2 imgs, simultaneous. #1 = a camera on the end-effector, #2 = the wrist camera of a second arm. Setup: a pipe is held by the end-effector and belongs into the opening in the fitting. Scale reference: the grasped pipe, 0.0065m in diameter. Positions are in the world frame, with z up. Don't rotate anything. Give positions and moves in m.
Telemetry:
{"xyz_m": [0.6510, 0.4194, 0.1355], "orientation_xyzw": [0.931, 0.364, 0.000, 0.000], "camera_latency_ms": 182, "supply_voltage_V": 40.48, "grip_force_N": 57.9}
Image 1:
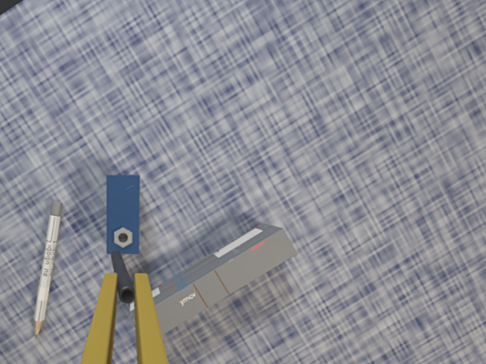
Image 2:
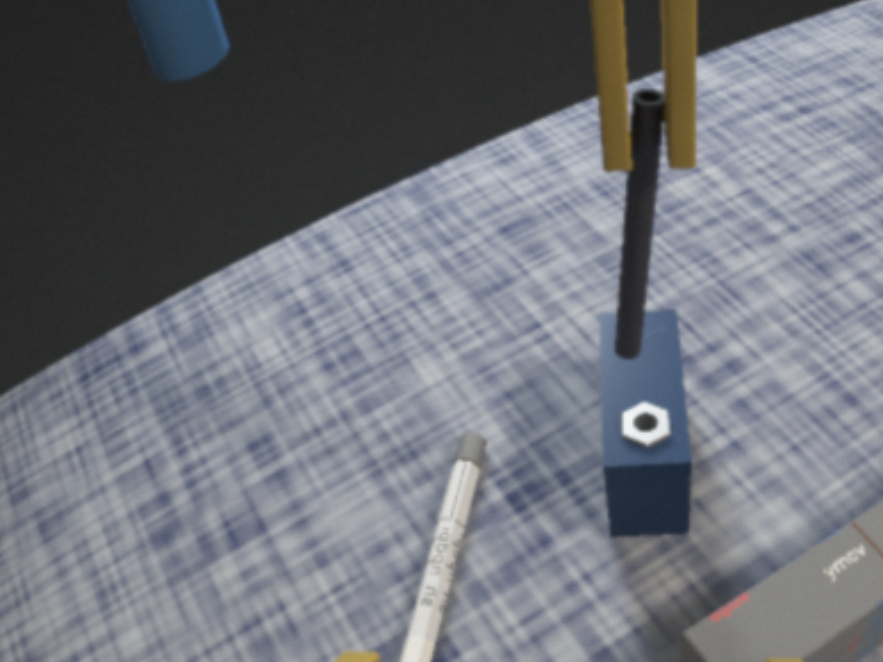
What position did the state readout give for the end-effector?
[0.6510, 0.4194, 0.1355]

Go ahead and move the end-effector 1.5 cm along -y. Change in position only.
[0.0000, -0.0150, 0.0000]

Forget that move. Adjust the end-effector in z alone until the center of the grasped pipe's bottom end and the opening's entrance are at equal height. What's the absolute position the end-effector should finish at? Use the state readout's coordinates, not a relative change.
[0.6510, 0.4194, 0.0997]
